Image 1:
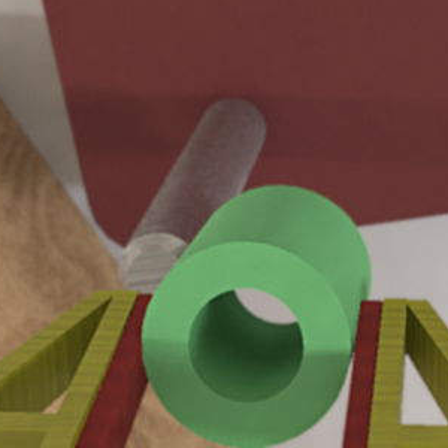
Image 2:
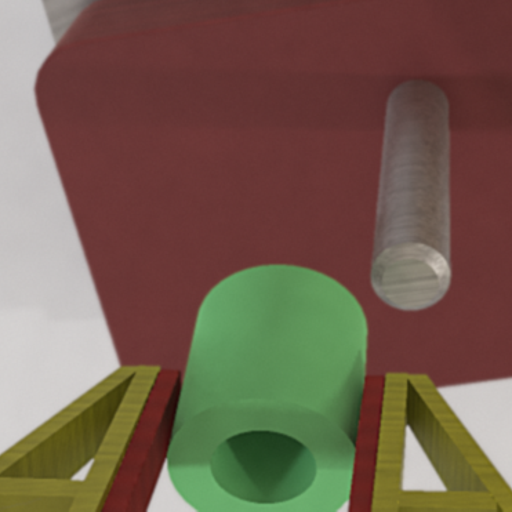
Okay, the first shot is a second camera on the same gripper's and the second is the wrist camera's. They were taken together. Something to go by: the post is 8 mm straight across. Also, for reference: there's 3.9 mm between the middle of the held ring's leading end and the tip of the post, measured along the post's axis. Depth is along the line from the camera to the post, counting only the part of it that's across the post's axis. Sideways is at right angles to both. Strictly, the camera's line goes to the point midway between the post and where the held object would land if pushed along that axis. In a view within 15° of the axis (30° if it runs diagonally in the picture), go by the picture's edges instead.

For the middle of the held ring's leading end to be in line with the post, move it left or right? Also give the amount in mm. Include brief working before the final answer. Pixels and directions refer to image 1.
Leading end at [281, 274], post at [157, 277]
Gap along the axis ≈ 3.9 mm
Pushed straight on, it lands at [287, 254]
Its miss has a component of 111.4 px right
Scale that way ≈ 10.71 px/mm
Offset = 111.4 / 10.71 = 10.4 mm
Final answer: 10.4 mm left

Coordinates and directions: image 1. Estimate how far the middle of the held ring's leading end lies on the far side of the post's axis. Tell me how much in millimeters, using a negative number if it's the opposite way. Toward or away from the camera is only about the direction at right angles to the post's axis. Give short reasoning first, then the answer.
Image 1: leading end at [281, 274], post at [157, 277]
Image 2: leading end at [282, 327], post at [410, 283]
Let g be the gap along the axis, d the offset away from image 1's camera, and s the offset to the right in image 1
s ≈ 10.4 mm
In image 1 it looks -4.9 mm out along the axis: 0.49 g + 0.87 d - 0.07 s = -4.9
In image 2 it looks 4.7 mm out along the axis: 0.56 g - 0.78 d - 0.28 s = 4.7
Solving: g = 3.9 mm, d = -7.0 mm
Final answer: -7.0

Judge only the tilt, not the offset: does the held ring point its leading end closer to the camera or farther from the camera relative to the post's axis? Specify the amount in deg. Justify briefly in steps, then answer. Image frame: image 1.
If it were straight, the held ring would be seen about 28° from end-on
It's seen about 21° from end-on
Its back end leans 28 - 21 = 7° closer to the camera, so its leading end points farther from the camera
Final answer: 7 degrees farther

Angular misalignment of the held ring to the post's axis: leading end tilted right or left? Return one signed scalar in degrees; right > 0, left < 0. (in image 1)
4
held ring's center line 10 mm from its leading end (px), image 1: [261, 314]
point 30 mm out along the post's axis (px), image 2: [400, 508]
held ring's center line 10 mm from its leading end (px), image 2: [271, 407]
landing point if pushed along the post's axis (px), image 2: [287, 304]
